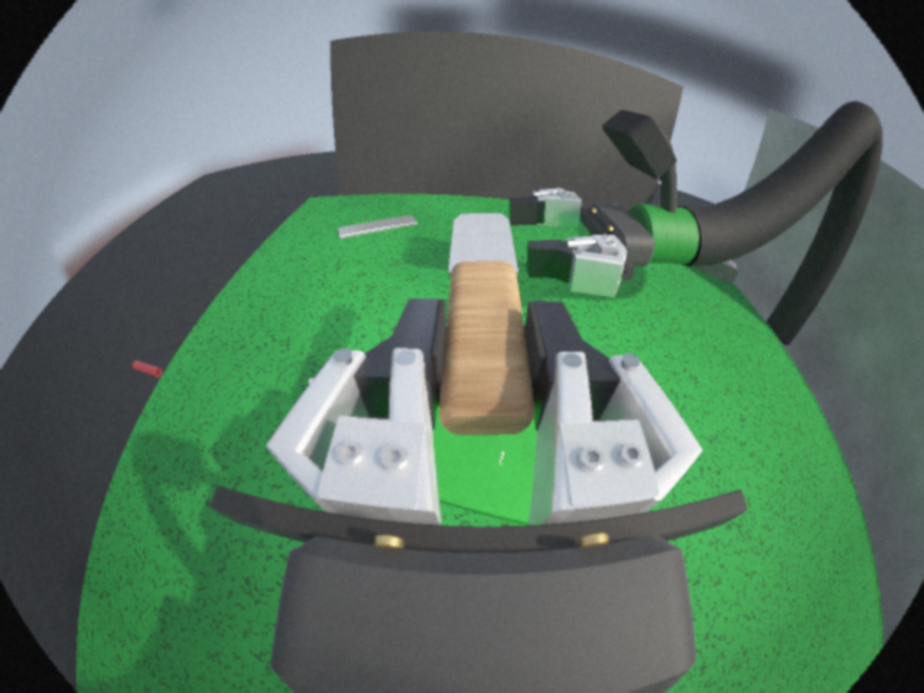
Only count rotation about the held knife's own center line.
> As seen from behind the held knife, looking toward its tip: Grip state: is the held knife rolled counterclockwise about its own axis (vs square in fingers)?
Yes

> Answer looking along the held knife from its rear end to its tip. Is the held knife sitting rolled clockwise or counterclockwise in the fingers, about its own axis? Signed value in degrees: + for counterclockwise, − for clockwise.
3
